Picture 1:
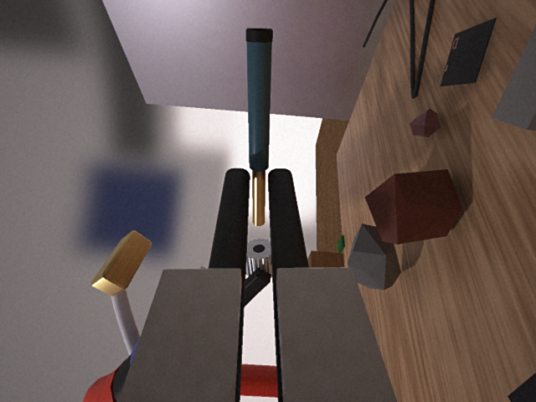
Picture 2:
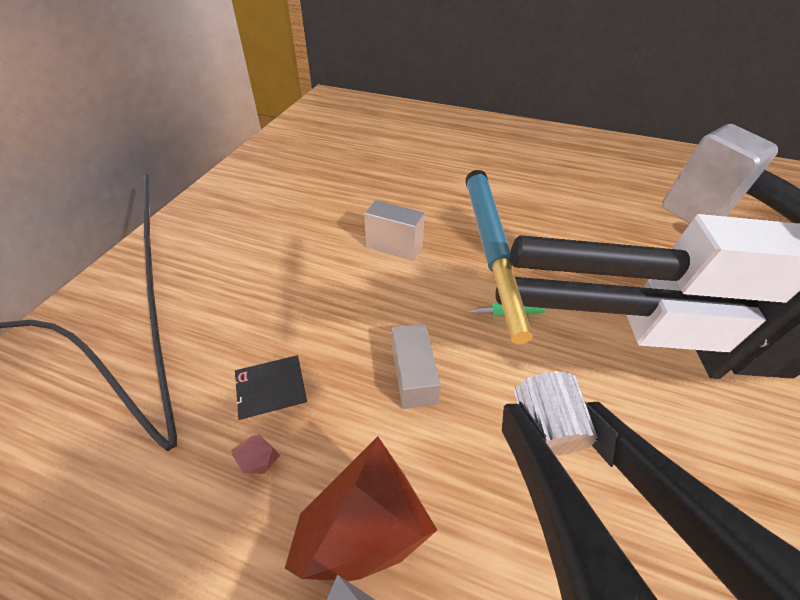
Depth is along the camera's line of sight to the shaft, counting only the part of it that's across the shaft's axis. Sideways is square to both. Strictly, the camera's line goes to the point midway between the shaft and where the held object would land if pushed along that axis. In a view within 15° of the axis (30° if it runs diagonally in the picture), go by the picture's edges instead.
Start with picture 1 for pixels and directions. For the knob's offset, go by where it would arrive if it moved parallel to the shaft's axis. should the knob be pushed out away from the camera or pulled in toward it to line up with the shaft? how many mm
pushed out away from the camera, 2.9 mm
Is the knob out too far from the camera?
No
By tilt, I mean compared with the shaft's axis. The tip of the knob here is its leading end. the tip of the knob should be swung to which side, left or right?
right
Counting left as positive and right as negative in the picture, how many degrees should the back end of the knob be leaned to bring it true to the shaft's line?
4°
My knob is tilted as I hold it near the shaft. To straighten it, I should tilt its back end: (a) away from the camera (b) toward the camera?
a
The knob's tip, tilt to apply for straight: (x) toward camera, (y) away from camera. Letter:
x
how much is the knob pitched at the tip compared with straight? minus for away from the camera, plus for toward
-3°
